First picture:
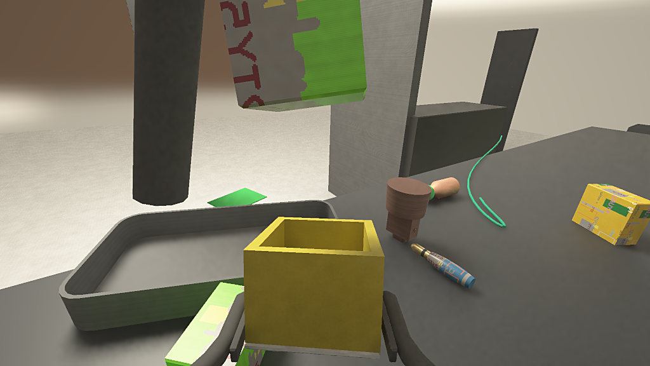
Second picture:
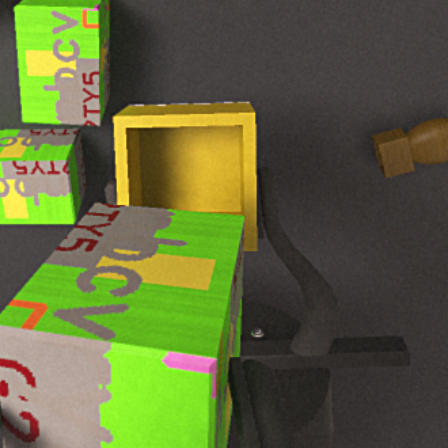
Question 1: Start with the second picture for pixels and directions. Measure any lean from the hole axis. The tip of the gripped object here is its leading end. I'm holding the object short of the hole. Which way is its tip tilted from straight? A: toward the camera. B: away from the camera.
A
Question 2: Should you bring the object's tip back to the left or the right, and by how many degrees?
The left, 6°
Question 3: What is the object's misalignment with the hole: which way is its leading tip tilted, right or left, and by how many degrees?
Right, 6 degrees
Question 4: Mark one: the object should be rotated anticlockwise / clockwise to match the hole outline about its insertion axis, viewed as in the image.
anticlockwise
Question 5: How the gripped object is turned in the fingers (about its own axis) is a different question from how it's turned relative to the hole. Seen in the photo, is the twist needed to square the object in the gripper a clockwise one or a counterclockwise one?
It's a clockwise twist.
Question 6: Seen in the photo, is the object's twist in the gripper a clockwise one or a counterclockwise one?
It's a counterclockwise twist.
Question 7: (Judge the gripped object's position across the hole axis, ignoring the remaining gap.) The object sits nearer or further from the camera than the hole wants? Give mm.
Further, 10.2 mm.
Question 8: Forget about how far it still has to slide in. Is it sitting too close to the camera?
No
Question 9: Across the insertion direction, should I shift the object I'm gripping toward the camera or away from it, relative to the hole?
I should shift it toward the camera.
